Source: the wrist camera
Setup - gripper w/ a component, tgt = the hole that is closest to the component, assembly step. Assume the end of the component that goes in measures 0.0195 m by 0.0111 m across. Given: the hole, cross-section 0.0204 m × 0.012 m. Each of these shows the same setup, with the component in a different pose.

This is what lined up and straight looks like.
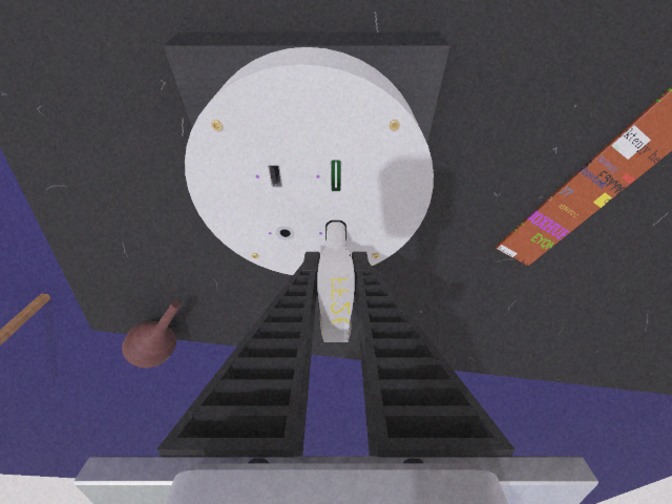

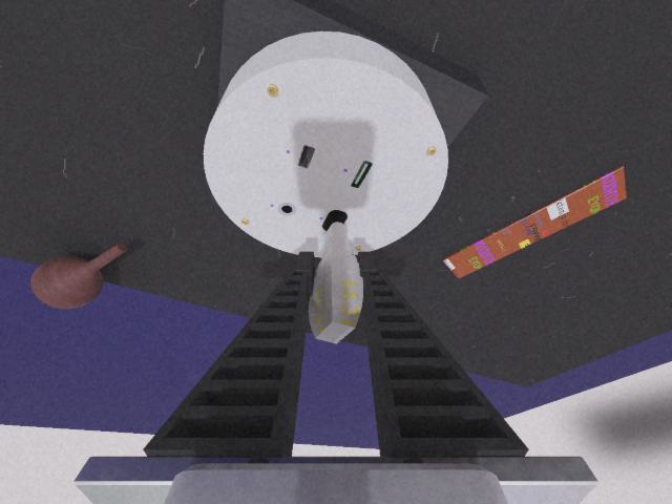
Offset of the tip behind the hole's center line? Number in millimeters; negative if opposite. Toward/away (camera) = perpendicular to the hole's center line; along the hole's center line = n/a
-1.9
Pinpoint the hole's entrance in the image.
[334, 221]
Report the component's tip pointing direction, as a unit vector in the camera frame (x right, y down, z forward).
[0.00, -0.72, 0.70]

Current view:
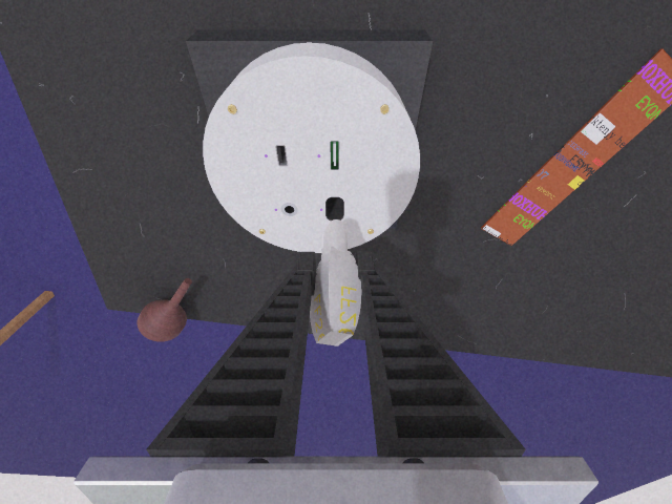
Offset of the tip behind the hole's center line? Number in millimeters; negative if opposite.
-6.2
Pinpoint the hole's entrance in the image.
[334, 209]
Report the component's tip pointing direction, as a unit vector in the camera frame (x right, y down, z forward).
[0.00, -0.81, 0.59]

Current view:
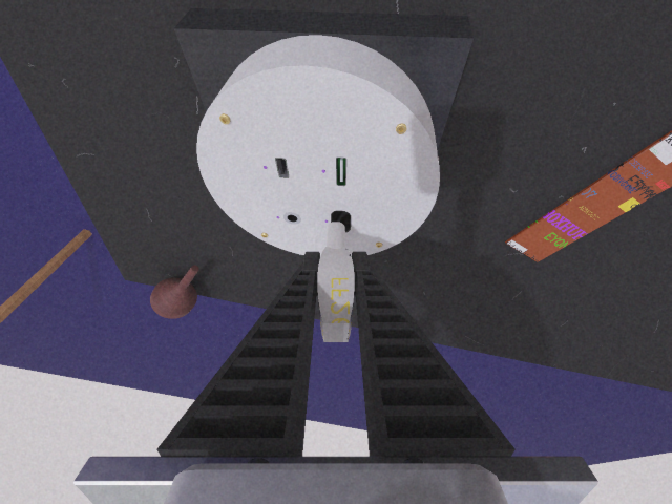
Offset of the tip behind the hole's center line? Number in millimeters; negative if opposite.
0.2
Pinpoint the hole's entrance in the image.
[340, 222]
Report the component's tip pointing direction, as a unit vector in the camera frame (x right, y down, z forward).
[0.00, -0.72, 0.70]
